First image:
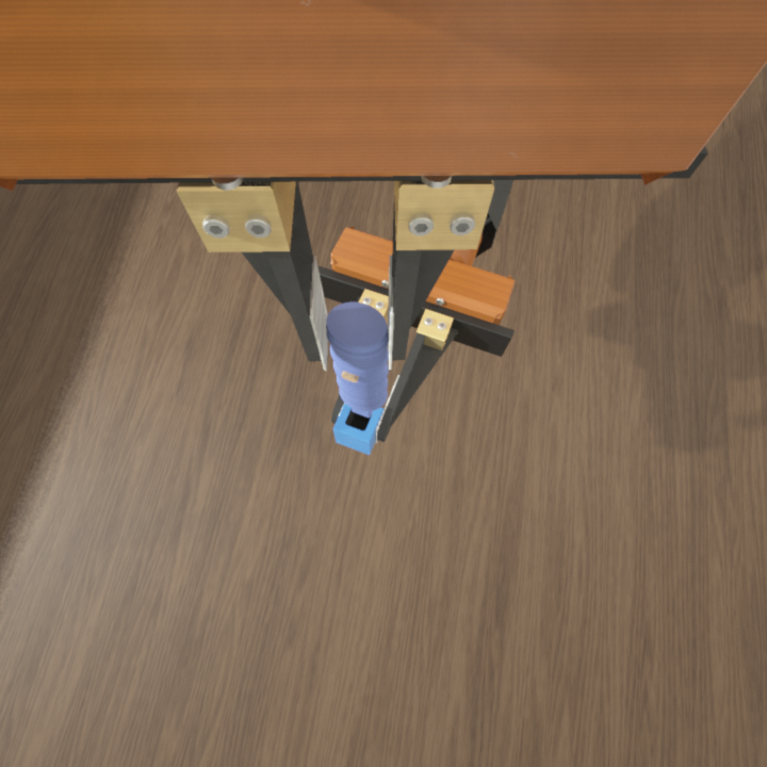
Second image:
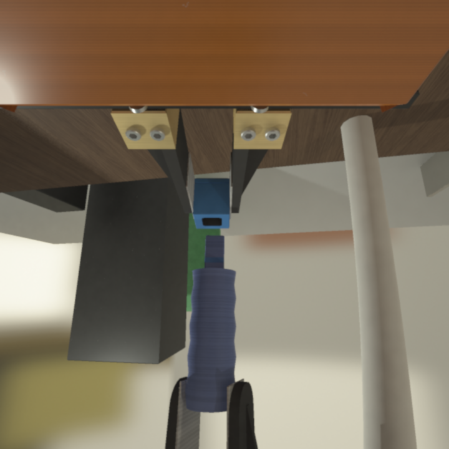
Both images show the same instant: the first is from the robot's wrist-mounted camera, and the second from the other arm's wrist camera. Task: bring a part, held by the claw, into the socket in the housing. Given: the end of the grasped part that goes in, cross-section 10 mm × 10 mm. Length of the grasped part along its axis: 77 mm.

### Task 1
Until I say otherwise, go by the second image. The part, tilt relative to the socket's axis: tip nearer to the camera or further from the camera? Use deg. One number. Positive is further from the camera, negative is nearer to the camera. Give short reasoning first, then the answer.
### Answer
If it were straight, the part would be seen about 69° from end-on
It's seen about 71° from end-on
Its rear end leans 71 - 69 = 2° further from the camera, so its tip points nearer to the camera
Answer: -2
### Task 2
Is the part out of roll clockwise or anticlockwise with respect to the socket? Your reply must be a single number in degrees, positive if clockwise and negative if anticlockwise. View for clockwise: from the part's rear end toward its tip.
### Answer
1
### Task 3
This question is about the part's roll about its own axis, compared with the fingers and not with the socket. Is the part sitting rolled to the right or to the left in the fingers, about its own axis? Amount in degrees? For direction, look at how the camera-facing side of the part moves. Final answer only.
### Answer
right, 23 degrees
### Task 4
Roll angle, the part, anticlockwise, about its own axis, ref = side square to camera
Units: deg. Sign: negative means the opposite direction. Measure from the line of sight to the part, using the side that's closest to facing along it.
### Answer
2
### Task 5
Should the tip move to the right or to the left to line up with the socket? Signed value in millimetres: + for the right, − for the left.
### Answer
-2.0
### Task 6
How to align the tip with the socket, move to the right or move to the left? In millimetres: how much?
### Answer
left, 2.0 mm
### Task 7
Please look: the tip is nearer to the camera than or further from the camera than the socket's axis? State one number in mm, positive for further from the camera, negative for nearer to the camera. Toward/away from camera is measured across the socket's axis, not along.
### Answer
-3.2
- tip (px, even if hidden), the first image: [364, 406]
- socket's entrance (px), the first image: [358, 418]
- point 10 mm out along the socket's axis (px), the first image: [358, 411]
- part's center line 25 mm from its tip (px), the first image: [362, 386]
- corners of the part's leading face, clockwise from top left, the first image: [359, 394], [377, 401], [369, 418], [352, 411]
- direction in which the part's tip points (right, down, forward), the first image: [0.00, 0.40, 0.92]
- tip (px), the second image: [215, 238]
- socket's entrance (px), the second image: [212, 222]
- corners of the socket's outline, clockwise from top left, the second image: [201, 217], [221, 217], [222, 226], [202, 226]
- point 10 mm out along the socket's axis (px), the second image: [211, 238]
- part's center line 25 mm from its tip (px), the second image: [213, 284]
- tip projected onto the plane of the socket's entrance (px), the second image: [215, 219]
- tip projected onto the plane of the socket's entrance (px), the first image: [364, 414]
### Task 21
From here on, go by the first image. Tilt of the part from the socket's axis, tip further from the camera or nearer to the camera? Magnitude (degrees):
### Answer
further, 1 degree
